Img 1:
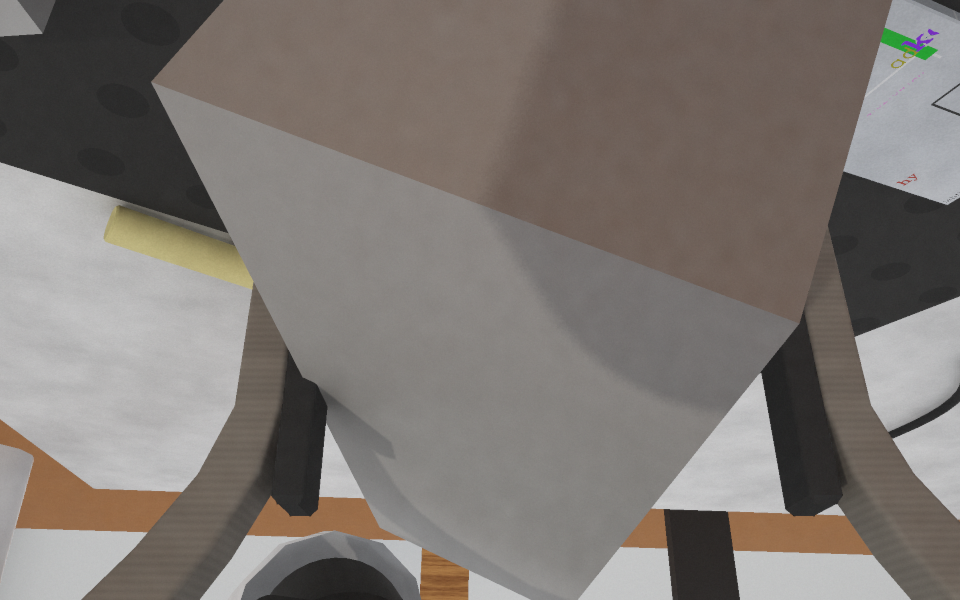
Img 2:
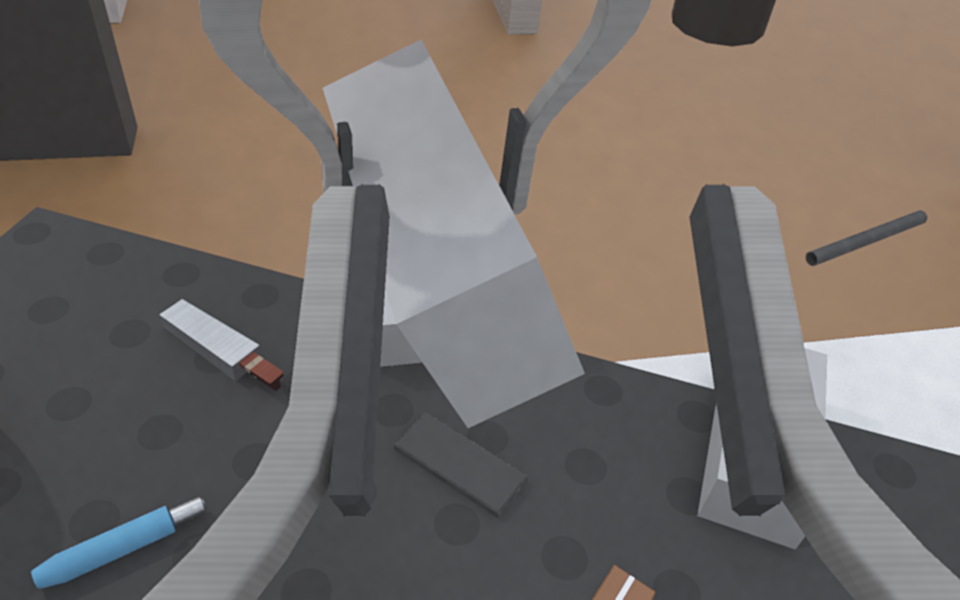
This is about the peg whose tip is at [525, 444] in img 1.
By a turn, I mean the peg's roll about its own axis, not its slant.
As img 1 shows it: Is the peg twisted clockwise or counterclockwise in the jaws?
Clockwise
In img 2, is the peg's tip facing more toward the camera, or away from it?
Toward
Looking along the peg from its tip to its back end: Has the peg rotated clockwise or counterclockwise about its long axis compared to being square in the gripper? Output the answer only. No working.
Counterclockwise
